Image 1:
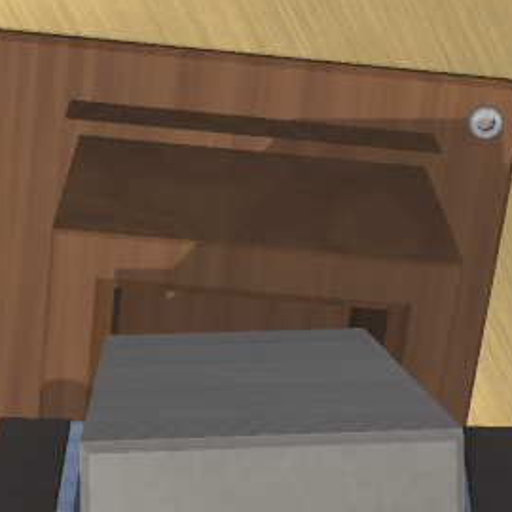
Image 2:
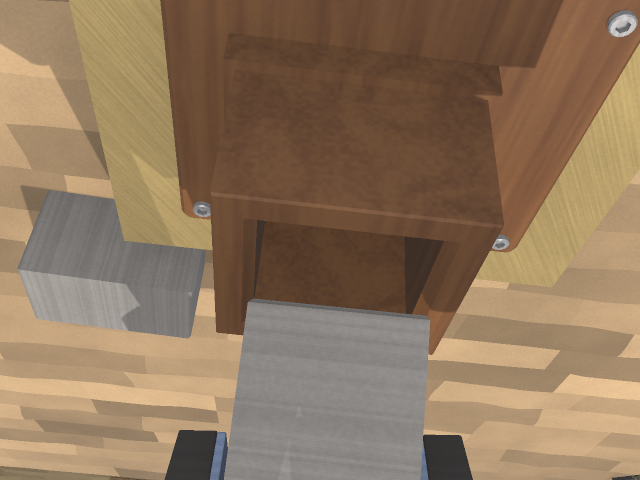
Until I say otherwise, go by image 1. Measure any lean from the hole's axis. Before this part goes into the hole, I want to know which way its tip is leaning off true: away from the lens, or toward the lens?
Away from the lens
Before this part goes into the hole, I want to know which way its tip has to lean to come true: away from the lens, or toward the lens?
Toward the lens
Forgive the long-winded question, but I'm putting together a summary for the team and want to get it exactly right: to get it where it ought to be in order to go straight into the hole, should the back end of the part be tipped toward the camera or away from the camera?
Away
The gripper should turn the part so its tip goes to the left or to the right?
So the tip goes to the right.
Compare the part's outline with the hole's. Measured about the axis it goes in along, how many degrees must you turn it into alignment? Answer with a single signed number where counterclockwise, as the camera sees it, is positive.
-6 degrees
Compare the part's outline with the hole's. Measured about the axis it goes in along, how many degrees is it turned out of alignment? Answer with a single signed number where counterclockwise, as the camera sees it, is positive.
+6 degrees
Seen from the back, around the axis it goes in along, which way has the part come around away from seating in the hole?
Counterclockwise
